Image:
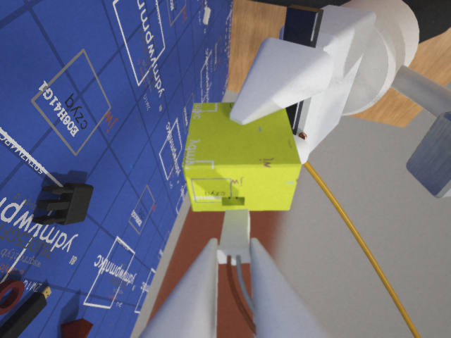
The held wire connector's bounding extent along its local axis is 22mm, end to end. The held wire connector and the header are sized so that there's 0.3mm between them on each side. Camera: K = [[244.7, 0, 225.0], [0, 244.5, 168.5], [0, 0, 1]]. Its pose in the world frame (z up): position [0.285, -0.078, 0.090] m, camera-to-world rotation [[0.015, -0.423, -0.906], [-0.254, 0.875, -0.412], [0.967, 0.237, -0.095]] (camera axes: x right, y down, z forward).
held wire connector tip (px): [237, 214]
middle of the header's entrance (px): [233, 201]
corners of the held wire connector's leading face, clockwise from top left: [225, 209], [248, 208], [249, 219], [227, 220]
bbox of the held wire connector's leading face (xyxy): [225, 208, 249, 220]
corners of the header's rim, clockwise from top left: [221, 197], [244, 196], [244, 205], [221, 205]
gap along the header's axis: 7 mm
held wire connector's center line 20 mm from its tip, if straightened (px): [239, 264]
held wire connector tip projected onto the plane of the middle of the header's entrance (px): [237, 200]
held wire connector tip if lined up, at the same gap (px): [233, 215]
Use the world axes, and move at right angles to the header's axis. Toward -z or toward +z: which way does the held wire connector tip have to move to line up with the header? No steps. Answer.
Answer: -z
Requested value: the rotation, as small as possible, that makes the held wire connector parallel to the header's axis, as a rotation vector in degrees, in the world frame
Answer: [6, -6, 18]
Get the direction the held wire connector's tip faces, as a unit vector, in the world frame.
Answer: [-0.61, -0.79, -0.09]
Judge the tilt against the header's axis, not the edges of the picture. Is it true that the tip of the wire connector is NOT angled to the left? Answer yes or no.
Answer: yes
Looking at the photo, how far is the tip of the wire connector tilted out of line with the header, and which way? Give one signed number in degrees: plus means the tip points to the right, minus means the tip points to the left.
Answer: 4.9°
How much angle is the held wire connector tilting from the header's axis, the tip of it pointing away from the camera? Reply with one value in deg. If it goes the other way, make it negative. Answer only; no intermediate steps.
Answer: 19.0
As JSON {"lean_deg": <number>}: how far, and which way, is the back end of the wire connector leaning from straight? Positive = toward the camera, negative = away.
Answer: {"lean_deg": 19.0}
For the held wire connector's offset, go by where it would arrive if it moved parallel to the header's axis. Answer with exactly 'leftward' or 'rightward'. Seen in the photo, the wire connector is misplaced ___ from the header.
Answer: rightward
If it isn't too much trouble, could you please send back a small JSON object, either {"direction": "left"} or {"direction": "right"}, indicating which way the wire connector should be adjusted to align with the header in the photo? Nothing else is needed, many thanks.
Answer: {"direction": "left"}
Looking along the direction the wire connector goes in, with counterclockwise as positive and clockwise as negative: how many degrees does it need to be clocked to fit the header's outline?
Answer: -7.5°
